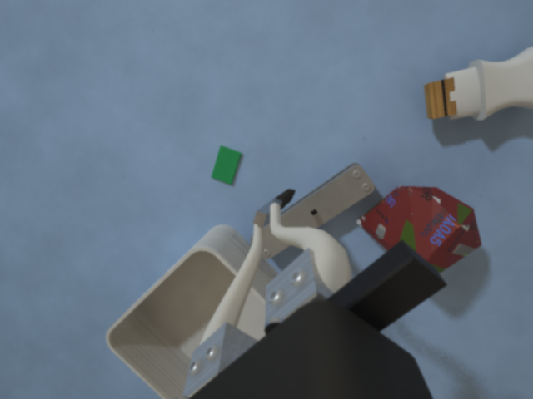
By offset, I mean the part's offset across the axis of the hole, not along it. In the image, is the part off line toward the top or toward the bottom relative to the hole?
Toward the top
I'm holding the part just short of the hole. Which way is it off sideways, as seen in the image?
Left.
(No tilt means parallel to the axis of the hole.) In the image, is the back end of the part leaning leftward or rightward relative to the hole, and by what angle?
Leftward, 7°
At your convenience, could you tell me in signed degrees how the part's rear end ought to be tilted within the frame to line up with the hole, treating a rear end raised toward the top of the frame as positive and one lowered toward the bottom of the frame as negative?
-3°
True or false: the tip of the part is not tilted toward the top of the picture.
True
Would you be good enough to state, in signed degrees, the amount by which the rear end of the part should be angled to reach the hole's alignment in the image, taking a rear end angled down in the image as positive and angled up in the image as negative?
+3°
